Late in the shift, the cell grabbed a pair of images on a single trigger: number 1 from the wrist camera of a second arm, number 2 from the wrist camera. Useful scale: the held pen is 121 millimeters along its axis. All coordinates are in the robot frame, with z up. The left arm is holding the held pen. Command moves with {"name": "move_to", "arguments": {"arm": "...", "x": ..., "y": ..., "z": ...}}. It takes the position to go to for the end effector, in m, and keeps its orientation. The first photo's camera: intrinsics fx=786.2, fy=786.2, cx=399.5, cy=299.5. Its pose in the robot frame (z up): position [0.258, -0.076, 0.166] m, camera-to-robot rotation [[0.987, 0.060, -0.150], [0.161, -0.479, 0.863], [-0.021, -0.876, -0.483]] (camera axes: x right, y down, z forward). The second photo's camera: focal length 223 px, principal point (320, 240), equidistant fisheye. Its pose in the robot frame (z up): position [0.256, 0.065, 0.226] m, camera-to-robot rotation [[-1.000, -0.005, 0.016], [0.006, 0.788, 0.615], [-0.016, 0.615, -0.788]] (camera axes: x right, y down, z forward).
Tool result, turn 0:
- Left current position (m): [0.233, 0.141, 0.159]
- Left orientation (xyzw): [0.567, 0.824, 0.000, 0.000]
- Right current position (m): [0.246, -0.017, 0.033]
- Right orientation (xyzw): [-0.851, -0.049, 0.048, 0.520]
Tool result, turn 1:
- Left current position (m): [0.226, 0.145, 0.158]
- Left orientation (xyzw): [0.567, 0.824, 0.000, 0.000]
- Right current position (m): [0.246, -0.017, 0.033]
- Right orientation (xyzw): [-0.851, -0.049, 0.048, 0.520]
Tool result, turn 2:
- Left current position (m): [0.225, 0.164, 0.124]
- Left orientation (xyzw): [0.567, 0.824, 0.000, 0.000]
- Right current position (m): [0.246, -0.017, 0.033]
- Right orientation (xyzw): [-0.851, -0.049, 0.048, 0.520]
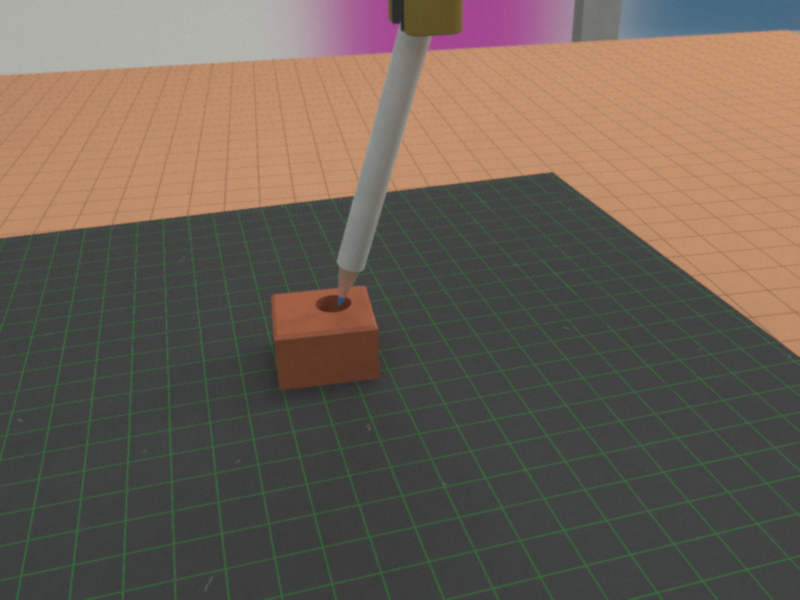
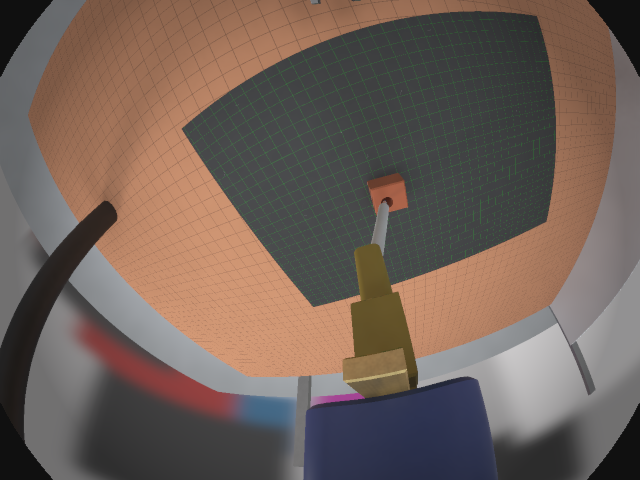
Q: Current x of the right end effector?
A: 0.246 m
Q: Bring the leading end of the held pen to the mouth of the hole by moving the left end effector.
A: {"name": "move_to", "arguments": {"arm": "left", "x": 0.222, "y": 0.168, "z": 0.122}}
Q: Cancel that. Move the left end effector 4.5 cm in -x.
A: {"name": "move_to", "arguments": {"arm": "left", "x": 0.180, "y": 0.164, "z": 0.124}}
